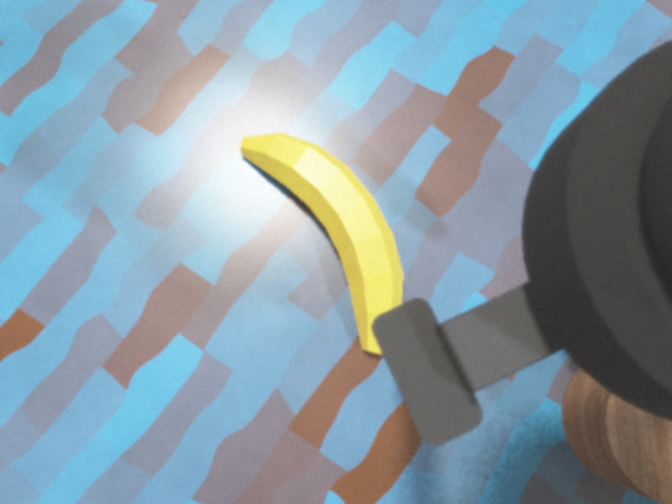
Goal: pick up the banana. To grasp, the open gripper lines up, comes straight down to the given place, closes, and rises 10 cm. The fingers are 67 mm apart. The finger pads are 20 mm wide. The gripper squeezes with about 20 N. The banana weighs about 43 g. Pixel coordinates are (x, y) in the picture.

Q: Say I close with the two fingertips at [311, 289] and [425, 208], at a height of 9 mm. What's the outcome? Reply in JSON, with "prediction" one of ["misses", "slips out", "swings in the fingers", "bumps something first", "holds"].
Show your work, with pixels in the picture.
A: Way in: clear.
The fingers overlap it by 15 mm from their tips.
Width at the pads: 31 mm
Once gripped, the pads press on it head-on.
Weight: about 43 g
Center of mass: [339, 220], 18 mm horizontally from the middle of where it's gripped
The pads can hold that.
Answer: {"prediction": "holds"}
